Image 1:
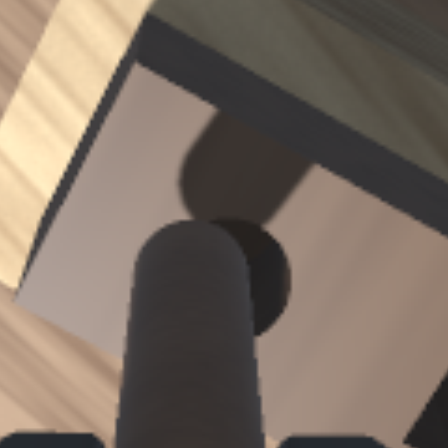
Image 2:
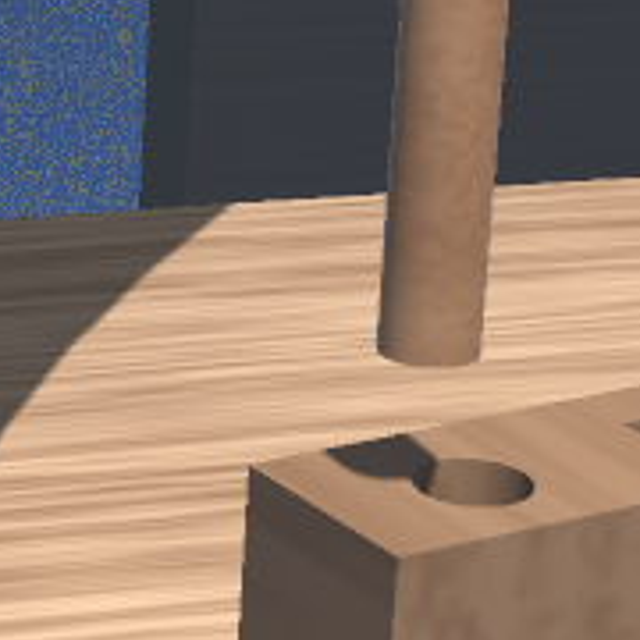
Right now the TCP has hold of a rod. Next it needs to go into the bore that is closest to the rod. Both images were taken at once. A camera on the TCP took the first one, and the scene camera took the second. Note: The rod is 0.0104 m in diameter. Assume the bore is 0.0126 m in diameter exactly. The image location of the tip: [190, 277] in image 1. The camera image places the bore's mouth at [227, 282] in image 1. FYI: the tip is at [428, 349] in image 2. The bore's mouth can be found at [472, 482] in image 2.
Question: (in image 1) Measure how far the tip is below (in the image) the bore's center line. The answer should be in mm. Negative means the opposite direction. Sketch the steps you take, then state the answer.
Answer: Tip at [190, 277], bore at [227, 282]
Gap along the axis ≈ 14.4 mm
Pushed straight in, it lands at [191, 238]
Its miss has a component of 43.7 px toward the top of the picture
Scale that way ≈ 10.19 px/mm
Offset = 43.7 / 10.19 = 4.3 mm
So: -4.3

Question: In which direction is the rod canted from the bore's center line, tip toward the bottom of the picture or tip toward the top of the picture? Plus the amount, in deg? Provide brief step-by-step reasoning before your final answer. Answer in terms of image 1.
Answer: Tip at [190, 277]
30 mm back along its center line: [189, 382]
If it were straight, that would be at [188, 382]
The difference has a component of 0.2 px toward the top of the picture
At about 12.72 px/mm, that's 0.2 / 12.72 = 0.0 mm
Its back end leans asin(0.0 / 30) = 0° that way
So: 0 degrees
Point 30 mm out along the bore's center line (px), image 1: [231, 378]
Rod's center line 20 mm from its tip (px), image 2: [442, 158]
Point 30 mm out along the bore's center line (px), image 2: [494, 200]
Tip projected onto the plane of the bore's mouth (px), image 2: [418, 484]

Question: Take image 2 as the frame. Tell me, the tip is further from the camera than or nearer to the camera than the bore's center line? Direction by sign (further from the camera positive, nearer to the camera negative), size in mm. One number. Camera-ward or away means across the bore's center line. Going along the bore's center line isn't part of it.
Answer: -1.5

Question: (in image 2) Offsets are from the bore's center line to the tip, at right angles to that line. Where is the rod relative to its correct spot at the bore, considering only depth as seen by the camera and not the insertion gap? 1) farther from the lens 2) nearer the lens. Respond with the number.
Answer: 2
